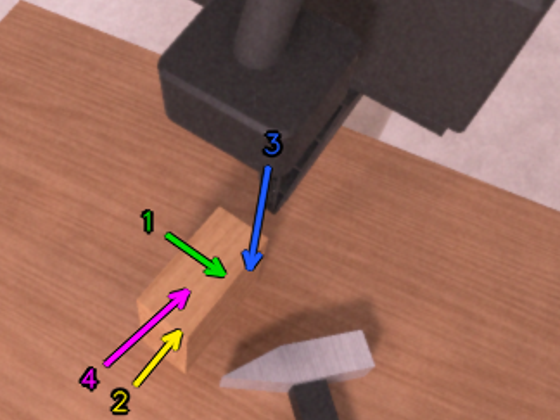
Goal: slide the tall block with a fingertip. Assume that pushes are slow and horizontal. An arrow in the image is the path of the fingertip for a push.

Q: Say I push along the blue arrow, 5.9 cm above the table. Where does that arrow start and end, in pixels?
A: From [268, 168] to [249, 267]

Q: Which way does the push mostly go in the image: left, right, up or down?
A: down

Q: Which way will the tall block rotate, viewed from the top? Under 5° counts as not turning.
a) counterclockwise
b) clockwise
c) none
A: b
